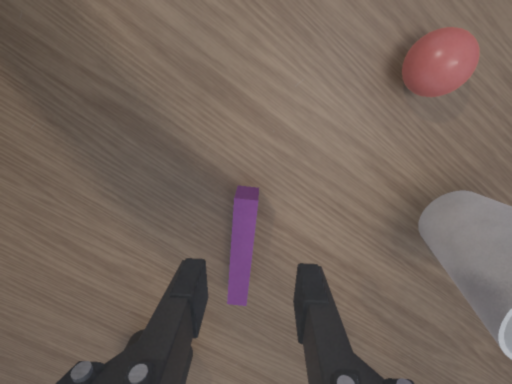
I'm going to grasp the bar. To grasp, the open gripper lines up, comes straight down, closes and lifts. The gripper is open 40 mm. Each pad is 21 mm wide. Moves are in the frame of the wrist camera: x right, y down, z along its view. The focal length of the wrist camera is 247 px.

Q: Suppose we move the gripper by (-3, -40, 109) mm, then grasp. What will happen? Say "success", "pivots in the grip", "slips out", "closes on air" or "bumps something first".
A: success
